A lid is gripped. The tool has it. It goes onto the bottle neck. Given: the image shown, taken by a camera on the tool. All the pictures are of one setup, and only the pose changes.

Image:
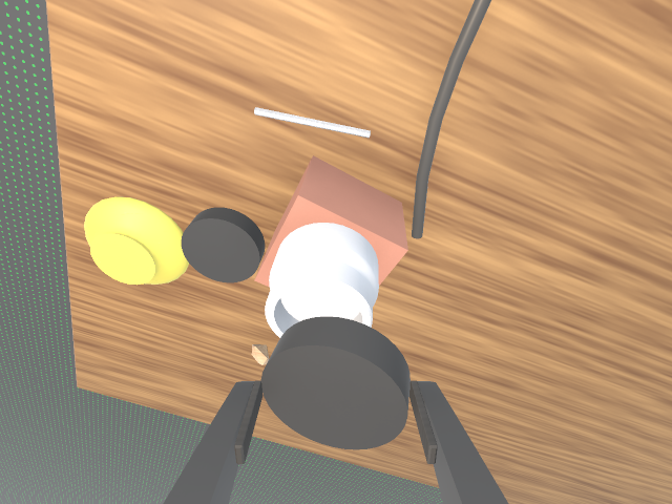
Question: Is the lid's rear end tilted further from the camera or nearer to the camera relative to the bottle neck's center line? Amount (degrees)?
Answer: 4.8° nearer
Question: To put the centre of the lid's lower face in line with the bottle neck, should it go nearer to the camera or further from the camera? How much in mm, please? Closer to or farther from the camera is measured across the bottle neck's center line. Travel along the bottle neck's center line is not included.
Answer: 2.0 mm further
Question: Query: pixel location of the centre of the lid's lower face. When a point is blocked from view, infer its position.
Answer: (340, 370)

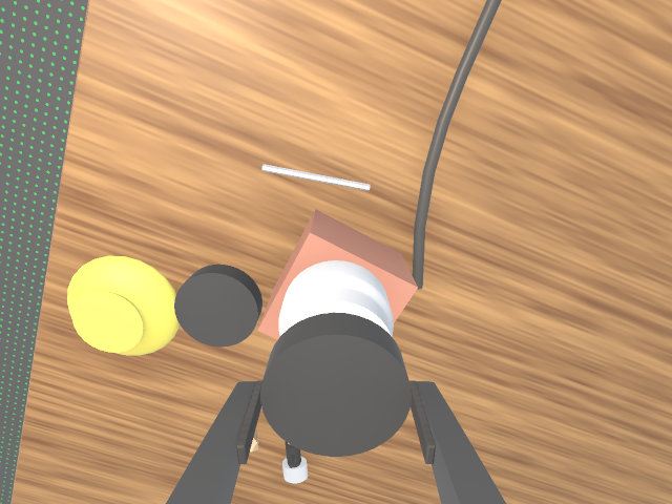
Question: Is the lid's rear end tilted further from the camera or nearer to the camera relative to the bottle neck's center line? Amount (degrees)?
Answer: 0.0°
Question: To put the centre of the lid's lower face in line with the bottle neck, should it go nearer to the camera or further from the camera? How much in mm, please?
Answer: 0.0 mm
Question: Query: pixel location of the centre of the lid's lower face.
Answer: (336, 372)

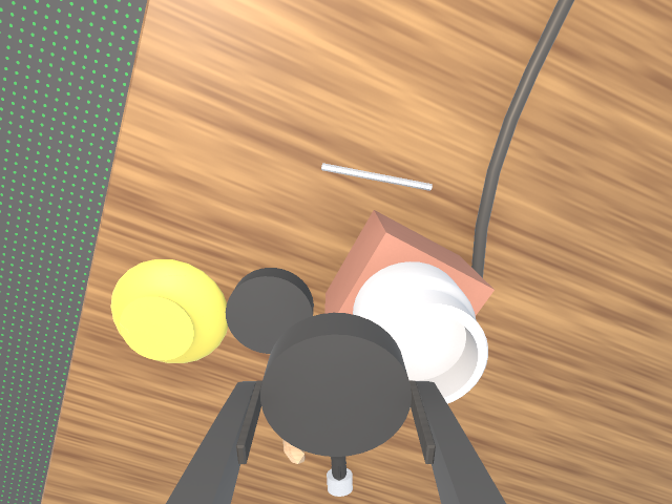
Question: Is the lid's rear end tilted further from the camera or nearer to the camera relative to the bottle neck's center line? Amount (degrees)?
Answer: 0.9° further
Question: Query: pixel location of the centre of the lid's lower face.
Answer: (336, 372)

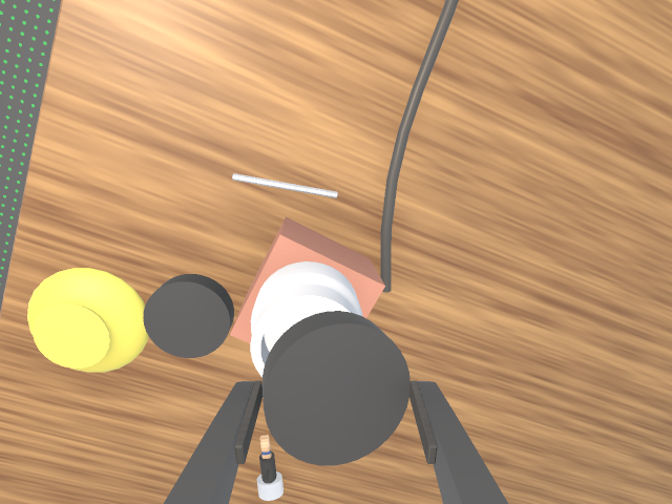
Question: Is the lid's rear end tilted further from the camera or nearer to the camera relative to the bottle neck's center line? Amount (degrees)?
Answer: 7.0° nearer
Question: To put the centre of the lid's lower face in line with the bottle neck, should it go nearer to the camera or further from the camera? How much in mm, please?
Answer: 2.6 mm nearer
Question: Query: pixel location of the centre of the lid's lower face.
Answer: (331, 376)

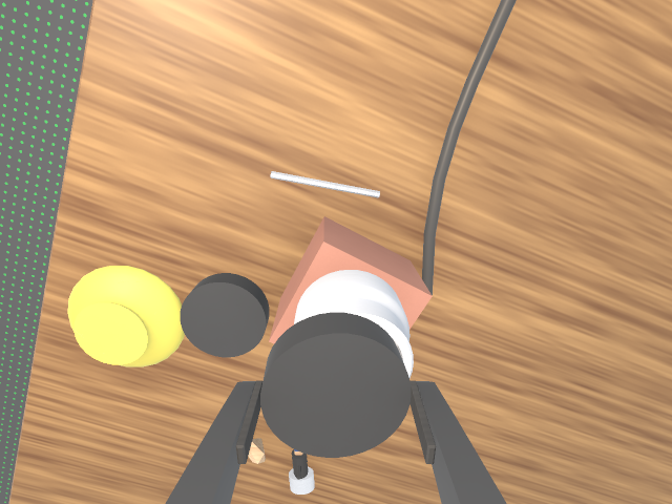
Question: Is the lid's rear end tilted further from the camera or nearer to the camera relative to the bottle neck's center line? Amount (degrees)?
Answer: 0.5° nearer
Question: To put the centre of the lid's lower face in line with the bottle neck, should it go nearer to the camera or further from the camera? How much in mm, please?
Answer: 2.9 mm further
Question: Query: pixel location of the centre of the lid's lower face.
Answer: (334, 372)

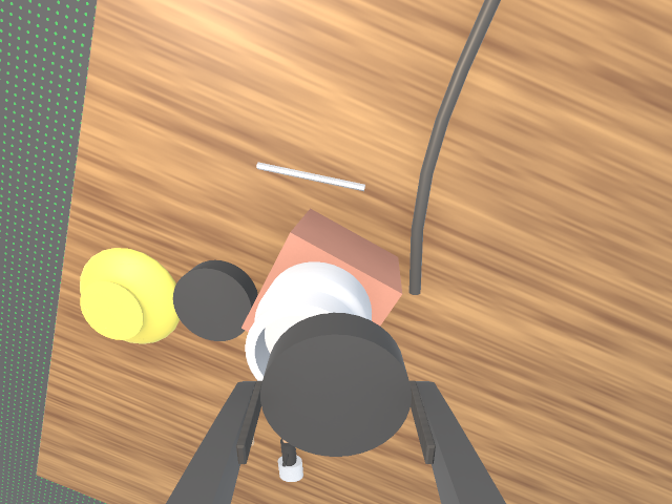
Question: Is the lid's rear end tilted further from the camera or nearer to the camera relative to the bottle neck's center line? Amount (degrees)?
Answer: 1.8° nearer
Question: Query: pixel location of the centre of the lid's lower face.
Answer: (336, 372)
